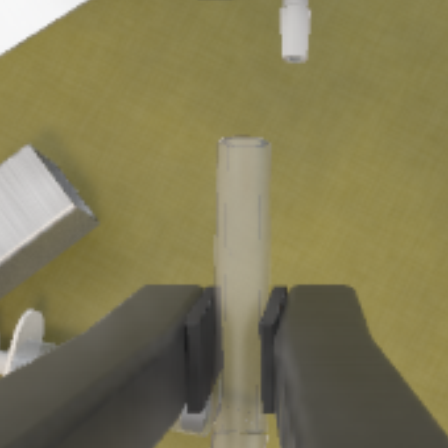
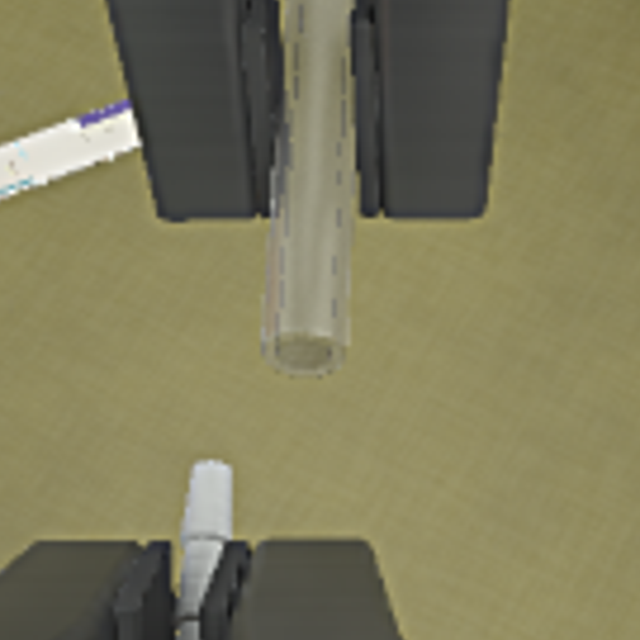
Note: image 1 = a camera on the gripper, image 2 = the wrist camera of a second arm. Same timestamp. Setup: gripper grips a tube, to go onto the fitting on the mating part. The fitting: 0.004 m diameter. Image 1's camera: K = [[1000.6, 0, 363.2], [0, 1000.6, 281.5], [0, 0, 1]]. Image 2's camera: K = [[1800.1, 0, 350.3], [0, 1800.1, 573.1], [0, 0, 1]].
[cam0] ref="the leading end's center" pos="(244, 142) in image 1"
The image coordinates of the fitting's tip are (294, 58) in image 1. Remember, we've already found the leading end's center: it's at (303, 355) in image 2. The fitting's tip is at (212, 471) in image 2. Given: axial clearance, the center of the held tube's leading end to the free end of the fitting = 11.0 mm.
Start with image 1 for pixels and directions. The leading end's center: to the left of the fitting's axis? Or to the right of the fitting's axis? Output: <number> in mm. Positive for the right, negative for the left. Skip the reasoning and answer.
-6.4
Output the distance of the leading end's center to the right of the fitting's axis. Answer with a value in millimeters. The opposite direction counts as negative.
-6.4
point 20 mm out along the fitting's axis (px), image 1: (293, 210)
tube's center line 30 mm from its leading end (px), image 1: (240, 375)
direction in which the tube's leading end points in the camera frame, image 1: [0.00, -0.99, 0.11]
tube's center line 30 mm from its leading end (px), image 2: (320, 69)
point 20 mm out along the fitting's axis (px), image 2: (230, 261)
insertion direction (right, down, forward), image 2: [-0.04, 0.89, -0.46]
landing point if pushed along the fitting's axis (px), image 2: (296, 474)
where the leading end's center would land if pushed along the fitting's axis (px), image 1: (245, 59)
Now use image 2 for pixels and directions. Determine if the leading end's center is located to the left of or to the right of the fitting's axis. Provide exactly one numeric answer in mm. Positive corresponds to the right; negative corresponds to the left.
6.4
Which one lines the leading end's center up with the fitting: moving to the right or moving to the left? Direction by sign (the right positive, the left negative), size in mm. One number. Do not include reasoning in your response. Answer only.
-6.4
